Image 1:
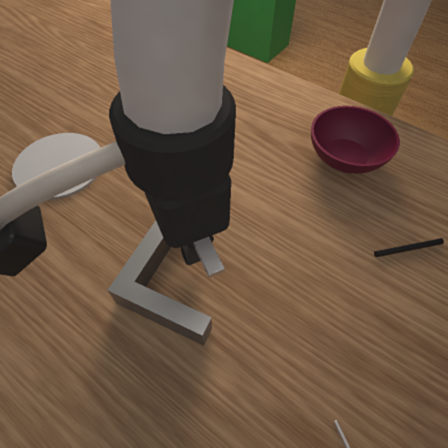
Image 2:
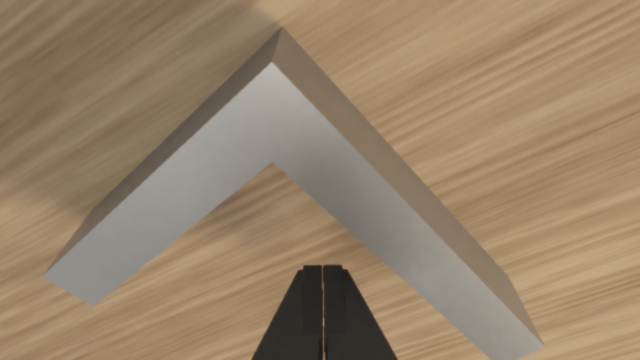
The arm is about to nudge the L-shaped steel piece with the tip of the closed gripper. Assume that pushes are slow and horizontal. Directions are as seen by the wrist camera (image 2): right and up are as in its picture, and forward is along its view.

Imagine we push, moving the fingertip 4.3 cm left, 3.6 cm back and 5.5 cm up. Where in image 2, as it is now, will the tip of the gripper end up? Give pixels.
(150, 96)

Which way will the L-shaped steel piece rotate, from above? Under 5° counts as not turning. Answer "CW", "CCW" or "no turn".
CW
